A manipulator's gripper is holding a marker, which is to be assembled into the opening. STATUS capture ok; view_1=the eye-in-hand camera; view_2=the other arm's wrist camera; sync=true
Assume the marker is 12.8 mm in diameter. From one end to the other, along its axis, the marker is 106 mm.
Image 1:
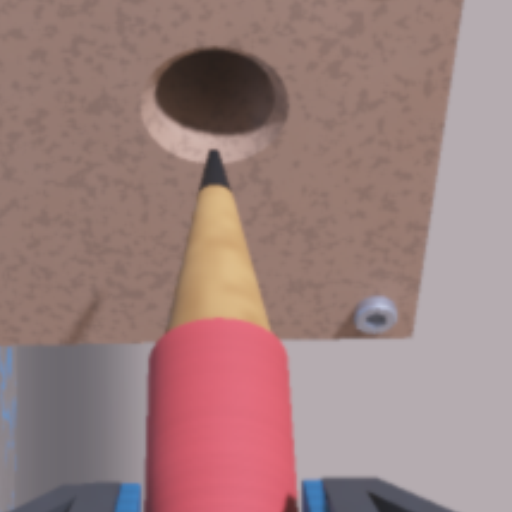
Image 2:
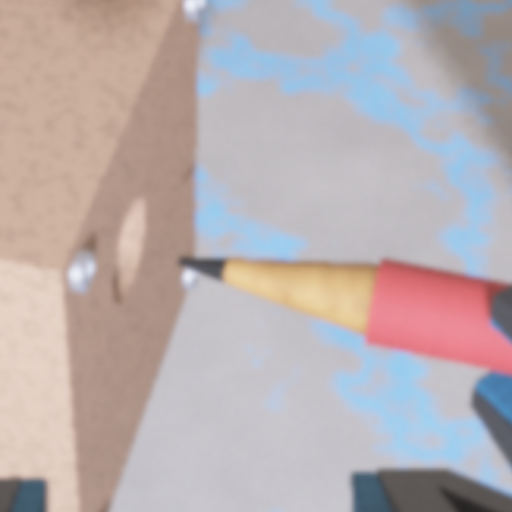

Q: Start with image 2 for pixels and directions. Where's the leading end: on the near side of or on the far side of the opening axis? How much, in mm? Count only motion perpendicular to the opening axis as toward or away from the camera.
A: 0.2 mm to the far side
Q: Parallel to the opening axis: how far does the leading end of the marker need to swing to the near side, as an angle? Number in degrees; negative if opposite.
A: 0.1
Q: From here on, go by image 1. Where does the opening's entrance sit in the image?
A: x=214, y=107
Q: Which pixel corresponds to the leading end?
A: x=213, y=153
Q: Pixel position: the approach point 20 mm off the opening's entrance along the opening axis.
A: x=217, y=233
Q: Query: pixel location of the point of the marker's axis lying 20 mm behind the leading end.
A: x=216, y=289
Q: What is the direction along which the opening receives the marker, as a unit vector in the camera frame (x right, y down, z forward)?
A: [-0.04, -0.72, 0.69]
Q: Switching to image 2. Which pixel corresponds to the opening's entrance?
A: x=129, y=250
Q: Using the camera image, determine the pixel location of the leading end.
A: x=179, y=260
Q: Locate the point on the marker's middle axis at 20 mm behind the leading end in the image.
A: x=311, y=287
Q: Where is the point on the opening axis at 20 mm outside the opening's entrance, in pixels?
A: x=260, y=277
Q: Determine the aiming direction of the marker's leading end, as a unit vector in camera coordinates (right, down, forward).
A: [-0.97, -0.19, 0.14]
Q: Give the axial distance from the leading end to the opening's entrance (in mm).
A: 7.6
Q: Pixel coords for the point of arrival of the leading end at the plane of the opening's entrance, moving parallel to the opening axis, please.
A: x=129, y=250
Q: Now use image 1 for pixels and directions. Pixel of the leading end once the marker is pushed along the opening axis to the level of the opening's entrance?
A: x=213, y=108
